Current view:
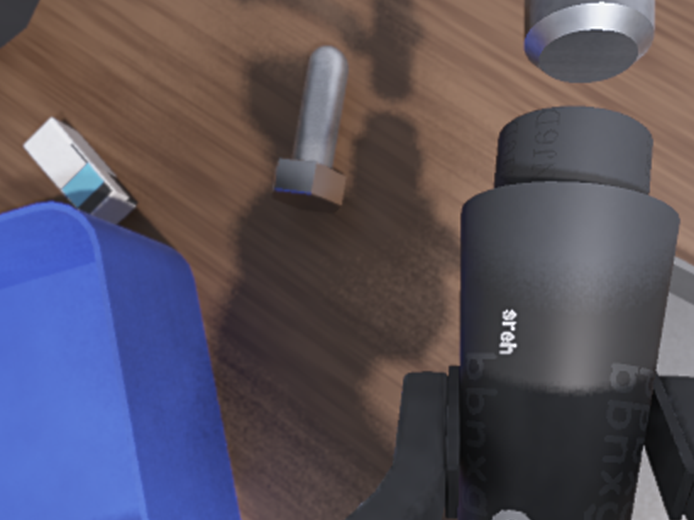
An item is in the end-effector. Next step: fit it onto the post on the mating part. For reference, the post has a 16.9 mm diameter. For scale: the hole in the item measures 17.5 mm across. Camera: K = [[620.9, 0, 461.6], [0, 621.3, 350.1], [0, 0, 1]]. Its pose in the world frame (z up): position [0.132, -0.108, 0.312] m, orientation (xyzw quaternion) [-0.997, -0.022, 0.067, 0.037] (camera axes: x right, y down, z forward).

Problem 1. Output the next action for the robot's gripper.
Swing the item's tail end 5° to the right, pivoting on its leading end. Shift the item 1.8 mm to the right and 5.1 mm toward the viewer. Then guide it straight on.
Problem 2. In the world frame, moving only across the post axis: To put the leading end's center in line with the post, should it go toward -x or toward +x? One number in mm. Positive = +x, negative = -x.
1.5
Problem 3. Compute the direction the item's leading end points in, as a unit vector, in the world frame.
[0.05, 1.00, -0.03]
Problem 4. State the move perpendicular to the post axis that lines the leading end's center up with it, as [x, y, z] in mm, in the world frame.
[1.5, 0.1, 5.1]
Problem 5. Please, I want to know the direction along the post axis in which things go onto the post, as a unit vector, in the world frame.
[-0.03, 1.00, -0.01]
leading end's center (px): (574, 142)
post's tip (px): (587, 58)
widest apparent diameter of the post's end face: 100 px
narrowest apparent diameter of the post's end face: 53 px
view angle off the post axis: 60°
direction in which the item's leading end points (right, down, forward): [0.10, -0.99, 0.09]
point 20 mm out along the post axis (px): (587, 205)
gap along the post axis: 9.2 mm
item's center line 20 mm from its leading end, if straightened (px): (574, 283)
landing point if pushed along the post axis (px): (574, 79)
